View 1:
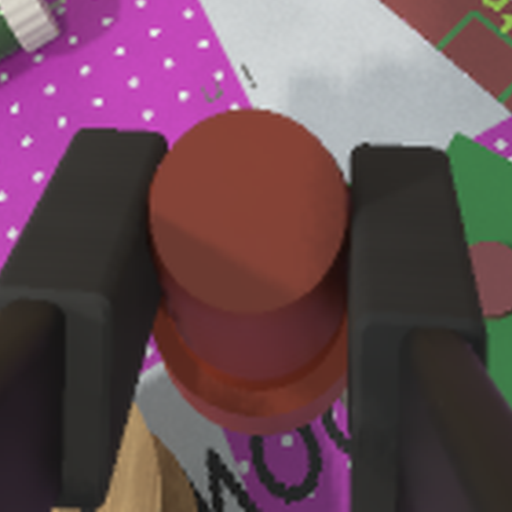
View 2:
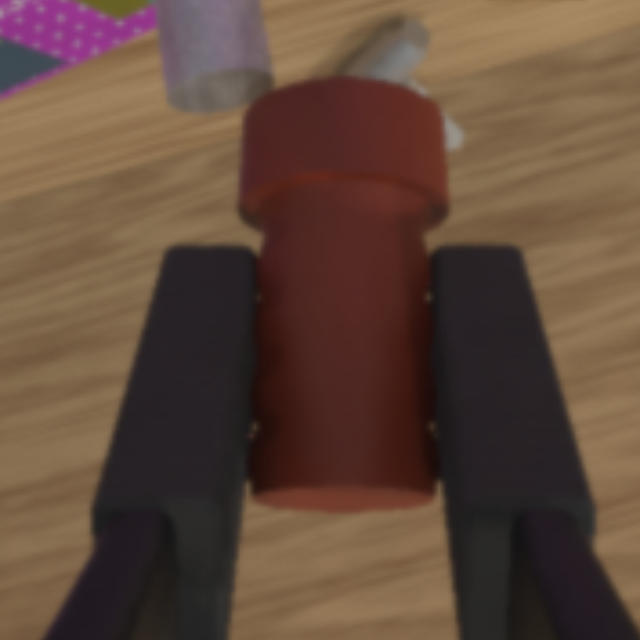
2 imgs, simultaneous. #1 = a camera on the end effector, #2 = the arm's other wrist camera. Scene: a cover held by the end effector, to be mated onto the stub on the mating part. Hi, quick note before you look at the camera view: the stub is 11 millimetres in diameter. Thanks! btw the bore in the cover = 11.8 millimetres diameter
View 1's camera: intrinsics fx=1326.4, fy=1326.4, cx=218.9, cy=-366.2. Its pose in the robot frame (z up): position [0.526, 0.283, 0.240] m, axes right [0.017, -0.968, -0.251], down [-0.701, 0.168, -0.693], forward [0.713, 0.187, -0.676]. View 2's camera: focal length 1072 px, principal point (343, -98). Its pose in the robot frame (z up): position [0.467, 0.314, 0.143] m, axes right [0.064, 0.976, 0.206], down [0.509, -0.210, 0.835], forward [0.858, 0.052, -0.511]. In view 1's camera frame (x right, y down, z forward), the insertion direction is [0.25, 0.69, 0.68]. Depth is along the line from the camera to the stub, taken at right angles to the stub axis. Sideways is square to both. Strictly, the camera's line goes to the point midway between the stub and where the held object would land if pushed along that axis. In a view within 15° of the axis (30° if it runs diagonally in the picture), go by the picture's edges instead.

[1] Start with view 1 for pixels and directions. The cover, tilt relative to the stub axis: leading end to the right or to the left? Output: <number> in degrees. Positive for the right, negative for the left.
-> -7.1

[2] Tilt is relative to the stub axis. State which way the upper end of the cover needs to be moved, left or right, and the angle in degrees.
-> Left, 7.1 degrees

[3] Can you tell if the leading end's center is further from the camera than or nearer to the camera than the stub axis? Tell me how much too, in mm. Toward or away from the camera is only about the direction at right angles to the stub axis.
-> Further, 9.0 mm

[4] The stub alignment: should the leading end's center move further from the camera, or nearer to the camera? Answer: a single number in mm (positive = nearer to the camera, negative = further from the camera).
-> 9.0

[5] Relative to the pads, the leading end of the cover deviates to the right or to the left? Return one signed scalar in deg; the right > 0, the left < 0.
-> 0.0

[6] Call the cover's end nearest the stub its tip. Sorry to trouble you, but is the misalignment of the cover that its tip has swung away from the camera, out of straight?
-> Yes

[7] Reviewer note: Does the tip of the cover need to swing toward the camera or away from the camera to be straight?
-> The tip needs to swing 10.7° toward the camera.
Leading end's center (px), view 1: (260, 314)
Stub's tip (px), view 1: (386, 364)
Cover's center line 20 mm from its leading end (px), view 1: (253, 256)
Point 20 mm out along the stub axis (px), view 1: (347, 289)
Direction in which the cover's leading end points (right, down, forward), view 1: [0.05, 0.64, 0.76]
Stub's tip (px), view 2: (221, 91)
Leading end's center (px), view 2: (343, 121)
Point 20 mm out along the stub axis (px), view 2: (254, 295)
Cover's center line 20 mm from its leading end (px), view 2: (343, 326)
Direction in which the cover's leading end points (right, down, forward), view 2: [0.00, -0.81, 0.59]
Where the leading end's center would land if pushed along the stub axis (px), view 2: (334, 80)
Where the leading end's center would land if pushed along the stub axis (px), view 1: (270, 330)

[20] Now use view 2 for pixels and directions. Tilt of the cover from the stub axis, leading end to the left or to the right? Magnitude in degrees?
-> Right, 11.8°
